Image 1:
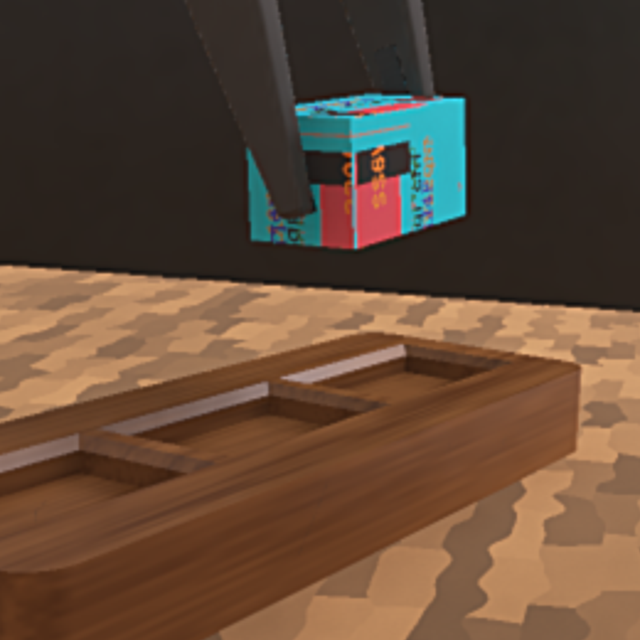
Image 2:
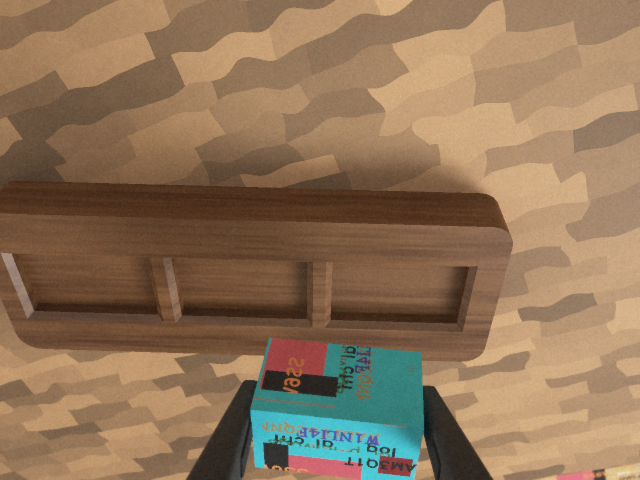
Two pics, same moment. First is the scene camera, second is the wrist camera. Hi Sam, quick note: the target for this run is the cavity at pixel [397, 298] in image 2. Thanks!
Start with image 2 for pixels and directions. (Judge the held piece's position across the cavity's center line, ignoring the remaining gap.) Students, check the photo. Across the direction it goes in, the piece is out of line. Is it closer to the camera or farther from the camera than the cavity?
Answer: Closer

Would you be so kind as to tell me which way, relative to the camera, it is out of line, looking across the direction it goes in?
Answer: Toward the camera

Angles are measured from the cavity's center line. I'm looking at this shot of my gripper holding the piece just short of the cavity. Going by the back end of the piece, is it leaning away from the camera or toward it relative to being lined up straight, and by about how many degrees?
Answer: Toward the camera, 2°

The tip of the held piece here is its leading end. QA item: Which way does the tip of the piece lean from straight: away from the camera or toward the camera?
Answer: The tip leans 2° away from the camera.

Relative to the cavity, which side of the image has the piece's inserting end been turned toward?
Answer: Right

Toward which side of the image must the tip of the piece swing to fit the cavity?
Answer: Left

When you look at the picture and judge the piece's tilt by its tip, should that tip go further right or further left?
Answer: The tip should go further left.

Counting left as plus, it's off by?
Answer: 18 mm

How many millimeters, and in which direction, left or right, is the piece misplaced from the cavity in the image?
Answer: 18 mm, left
